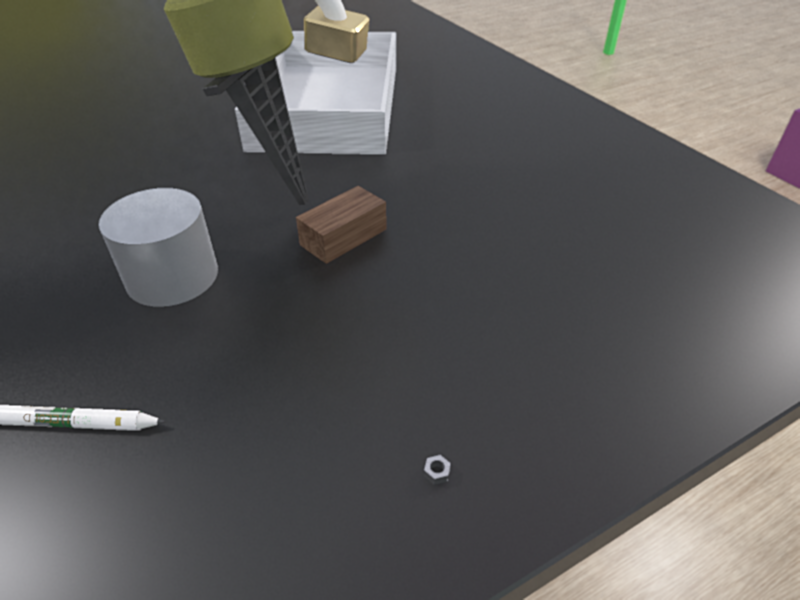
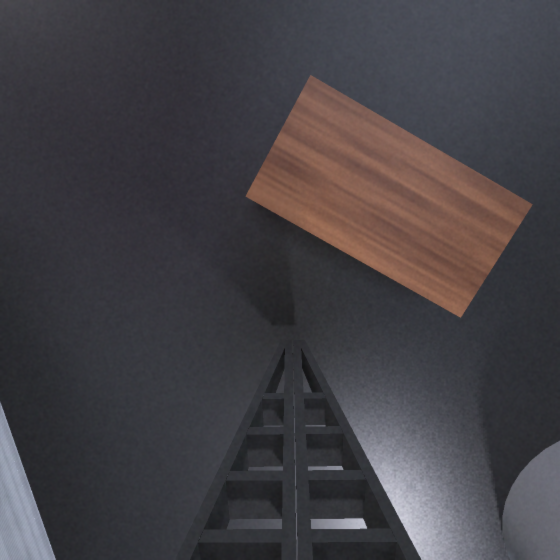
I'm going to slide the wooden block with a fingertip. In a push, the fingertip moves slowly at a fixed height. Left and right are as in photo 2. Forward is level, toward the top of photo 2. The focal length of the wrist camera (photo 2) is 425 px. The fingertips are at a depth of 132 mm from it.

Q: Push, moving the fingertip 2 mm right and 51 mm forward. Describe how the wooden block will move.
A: It slides, and turns clockwise by about 25° (seen from above).
